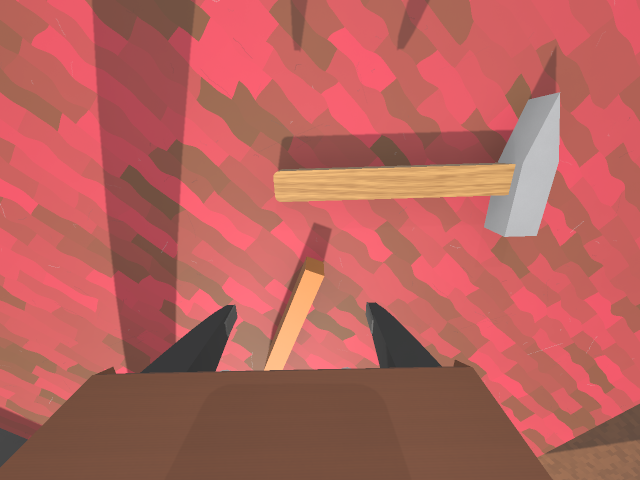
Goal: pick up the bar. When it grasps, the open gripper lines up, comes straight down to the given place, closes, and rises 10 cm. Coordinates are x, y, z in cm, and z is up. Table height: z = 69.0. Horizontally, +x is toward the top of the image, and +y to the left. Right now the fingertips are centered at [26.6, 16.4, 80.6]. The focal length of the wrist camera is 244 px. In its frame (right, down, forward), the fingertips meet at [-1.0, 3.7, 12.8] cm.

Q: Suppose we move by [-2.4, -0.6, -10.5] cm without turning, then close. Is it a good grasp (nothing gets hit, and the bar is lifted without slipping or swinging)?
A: Yes

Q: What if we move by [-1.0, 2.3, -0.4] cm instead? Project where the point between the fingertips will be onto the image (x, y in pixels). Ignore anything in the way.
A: [261, 320]

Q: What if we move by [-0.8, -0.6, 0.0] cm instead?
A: [313, 321]

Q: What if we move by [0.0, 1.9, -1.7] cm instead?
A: [271, 292]

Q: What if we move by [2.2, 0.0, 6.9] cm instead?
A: [280, 416]

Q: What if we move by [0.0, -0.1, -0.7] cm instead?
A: [304, 302]

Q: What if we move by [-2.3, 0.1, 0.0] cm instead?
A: [300, 344]

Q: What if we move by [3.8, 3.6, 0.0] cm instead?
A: [222, 241]

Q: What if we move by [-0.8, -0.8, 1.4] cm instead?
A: [317, 341]
